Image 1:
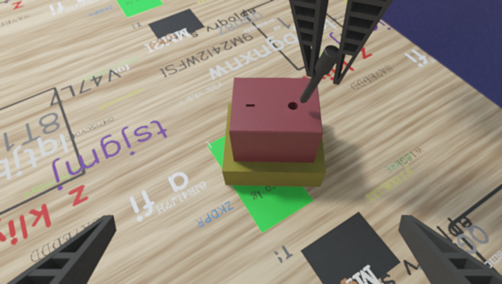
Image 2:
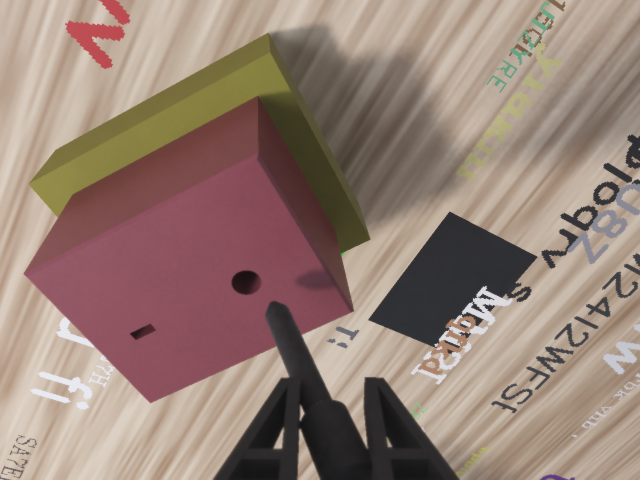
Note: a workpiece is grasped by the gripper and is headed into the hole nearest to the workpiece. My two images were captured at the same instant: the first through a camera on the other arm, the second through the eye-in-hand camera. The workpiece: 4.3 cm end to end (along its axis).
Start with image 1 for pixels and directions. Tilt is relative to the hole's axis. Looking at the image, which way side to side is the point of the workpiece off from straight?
Left
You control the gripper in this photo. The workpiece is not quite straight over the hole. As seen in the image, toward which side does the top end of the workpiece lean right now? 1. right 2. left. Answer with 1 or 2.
1
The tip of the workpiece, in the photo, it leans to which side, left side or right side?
left
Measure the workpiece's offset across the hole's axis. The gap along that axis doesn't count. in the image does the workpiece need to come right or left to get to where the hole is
left
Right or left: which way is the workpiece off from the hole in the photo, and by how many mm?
Right, 5.1 mm
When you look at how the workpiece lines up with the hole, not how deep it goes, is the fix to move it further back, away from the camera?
Yes
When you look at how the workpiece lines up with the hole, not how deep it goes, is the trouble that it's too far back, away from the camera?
No
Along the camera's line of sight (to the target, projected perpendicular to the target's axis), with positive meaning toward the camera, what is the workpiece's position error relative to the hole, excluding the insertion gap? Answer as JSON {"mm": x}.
{"mm": 2.2}
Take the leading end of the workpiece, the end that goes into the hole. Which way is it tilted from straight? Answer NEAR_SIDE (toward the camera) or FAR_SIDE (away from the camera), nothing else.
FAR_SIDE
